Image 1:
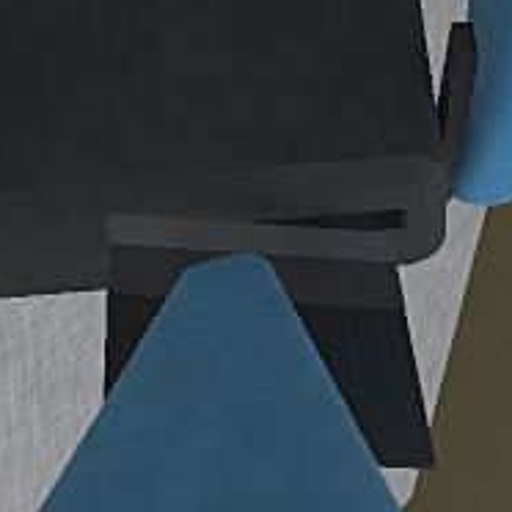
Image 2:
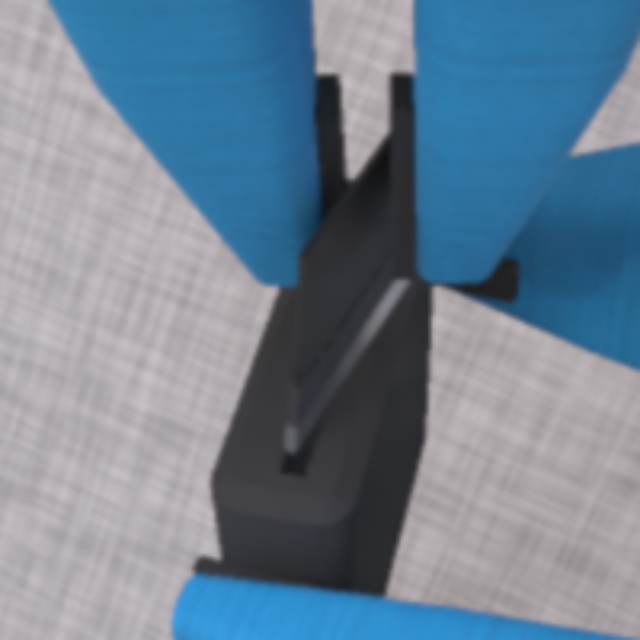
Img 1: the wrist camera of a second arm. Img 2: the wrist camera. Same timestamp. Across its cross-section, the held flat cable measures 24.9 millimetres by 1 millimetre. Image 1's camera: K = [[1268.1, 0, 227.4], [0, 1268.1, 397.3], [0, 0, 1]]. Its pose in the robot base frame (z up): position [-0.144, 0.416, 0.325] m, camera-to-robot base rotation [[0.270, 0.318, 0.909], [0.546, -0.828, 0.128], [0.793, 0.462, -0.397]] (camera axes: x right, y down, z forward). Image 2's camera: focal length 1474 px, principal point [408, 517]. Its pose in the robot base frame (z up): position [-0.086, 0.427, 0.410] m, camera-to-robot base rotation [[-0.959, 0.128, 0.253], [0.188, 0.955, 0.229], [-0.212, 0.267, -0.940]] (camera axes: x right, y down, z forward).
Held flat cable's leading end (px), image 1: [251, 228]
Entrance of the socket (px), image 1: [257, 233]
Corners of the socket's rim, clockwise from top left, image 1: [112, 236], [403, 211], [403, 230], [117, 254]
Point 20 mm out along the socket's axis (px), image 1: [260, 410]
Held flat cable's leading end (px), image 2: [352, 357]
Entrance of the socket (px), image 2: [326, 367]
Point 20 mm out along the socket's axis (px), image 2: [320, 212]
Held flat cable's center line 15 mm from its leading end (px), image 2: [364, 252]
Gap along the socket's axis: 2 mm
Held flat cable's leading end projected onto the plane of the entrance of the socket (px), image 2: [352, 369]
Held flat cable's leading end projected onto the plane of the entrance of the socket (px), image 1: [251, 213]

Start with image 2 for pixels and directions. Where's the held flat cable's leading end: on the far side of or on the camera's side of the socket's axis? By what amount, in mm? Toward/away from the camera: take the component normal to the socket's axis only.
0 mm

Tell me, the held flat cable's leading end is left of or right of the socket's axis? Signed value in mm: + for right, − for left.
3

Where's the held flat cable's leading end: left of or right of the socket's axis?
Right

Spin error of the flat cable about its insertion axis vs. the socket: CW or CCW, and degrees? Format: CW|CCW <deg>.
CW 14

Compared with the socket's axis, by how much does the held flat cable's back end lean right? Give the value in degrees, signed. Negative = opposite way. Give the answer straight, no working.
5

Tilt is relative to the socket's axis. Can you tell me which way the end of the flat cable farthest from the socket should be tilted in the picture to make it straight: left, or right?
Left

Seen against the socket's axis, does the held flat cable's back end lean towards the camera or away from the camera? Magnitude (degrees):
5° towards

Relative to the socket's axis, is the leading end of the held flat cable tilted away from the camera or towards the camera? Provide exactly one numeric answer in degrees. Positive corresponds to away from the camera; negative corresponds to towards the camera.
5

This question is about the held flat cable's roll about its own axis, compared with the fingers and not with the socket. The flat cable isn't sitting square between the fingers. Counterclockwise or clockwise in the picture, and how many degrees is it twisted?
Clockwise, 27°

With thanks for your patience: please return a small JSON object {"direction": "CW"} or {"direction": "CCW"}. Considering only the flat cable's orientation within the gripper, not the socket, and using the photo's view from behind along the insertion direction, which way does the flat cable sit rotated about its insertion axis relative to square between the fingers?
{"direction": "CW"}

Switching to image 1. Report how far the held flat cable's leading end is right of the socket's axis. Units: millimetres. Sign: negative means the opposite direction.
-1
